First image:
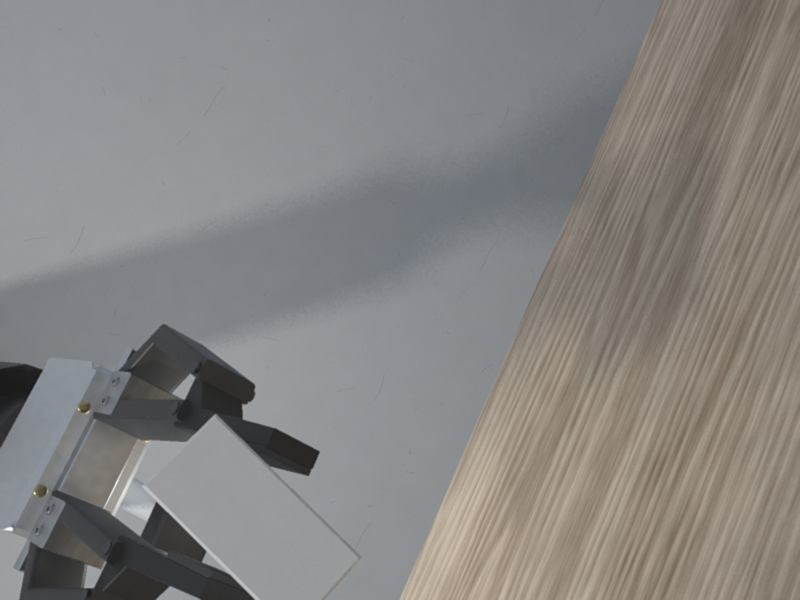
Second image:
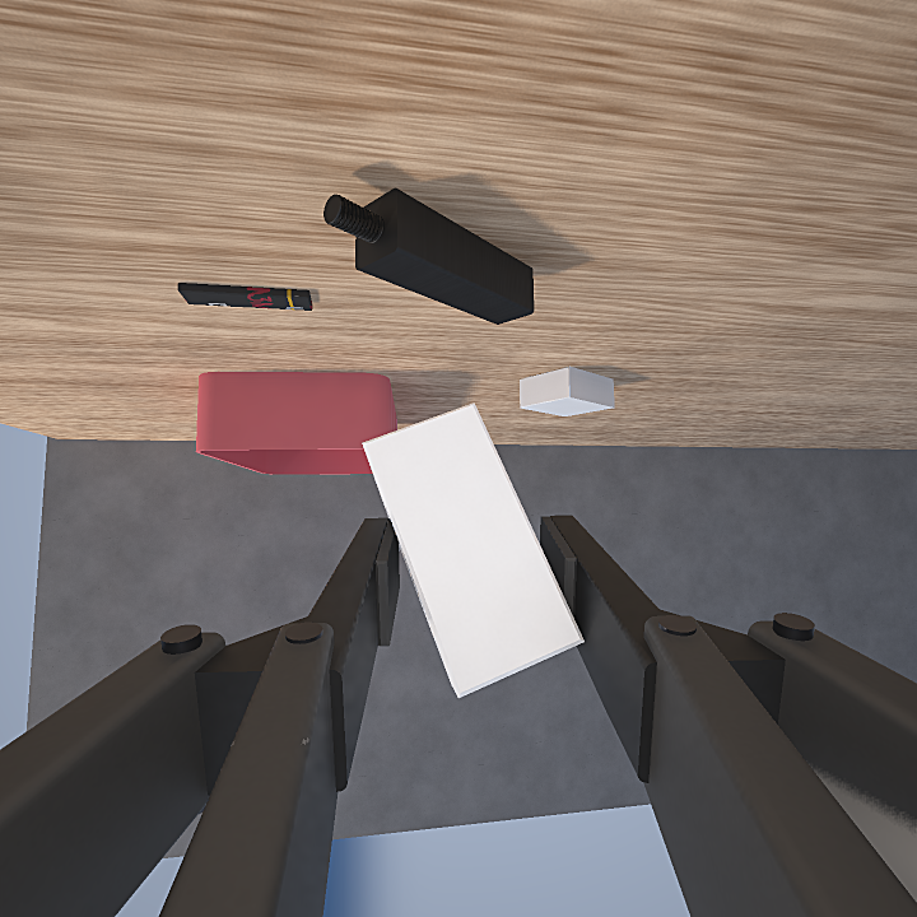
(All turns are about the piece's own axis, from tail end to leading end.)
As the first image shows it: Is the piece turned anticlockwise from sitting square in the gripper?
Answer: No
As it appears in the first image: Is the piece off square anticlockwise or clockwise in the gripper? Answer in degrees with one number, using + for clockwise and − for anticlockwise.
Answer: 21
